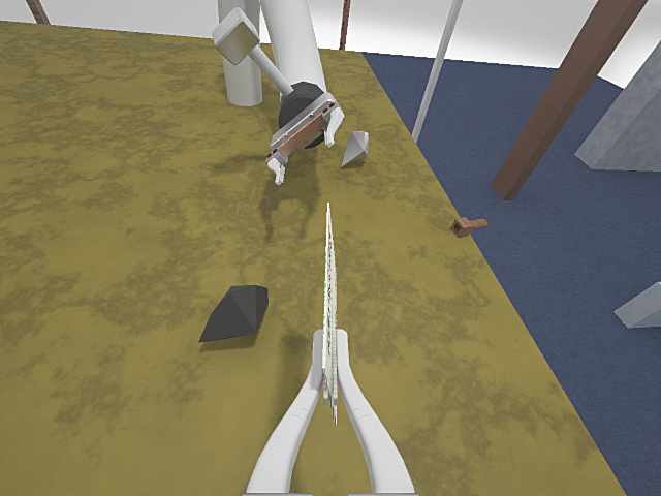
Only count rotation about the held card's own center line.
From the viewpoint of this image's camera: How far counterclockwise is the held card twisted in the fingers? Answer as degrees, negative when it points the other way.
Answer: 4

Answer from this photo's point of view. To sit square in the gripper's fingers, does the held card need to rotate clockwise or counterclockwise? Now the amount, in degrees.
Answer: clockwise, 4°
